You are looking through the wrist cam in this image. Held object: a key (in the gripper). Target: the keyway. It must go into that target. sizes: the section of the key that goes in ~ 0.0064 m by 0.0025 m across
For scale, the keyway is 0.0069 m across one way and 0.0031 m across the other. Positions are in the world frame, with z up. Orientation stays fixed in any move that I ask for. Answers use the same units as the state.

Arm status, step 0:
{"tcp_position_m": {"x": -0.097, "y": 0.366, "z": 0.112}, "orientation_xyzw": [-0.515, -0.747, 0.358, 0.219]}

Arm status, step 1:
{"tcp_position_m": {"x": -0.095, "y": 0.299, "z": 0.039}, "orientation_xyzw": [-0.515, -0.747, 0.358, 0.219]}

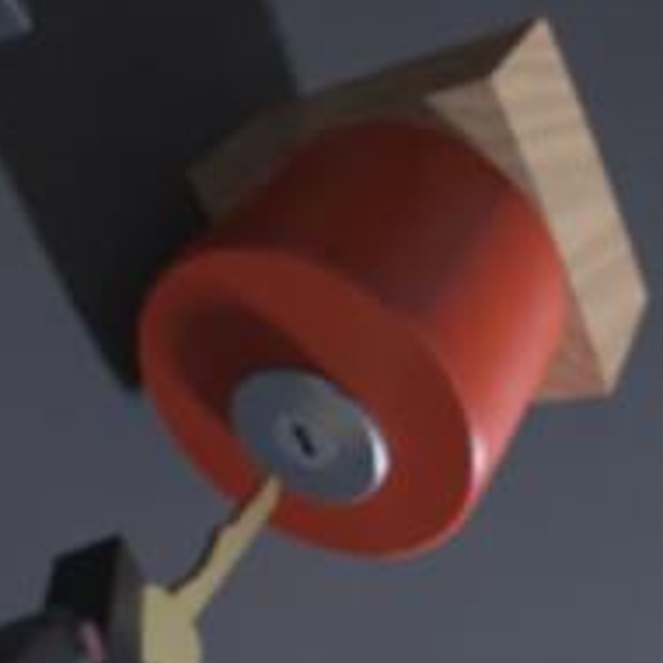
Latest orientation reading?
[-0.515, -0.747, 0.358, 0.219]
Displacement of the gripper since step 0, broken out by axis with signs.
{"x": 0.002, "y": -0.067, "z": -0.073}
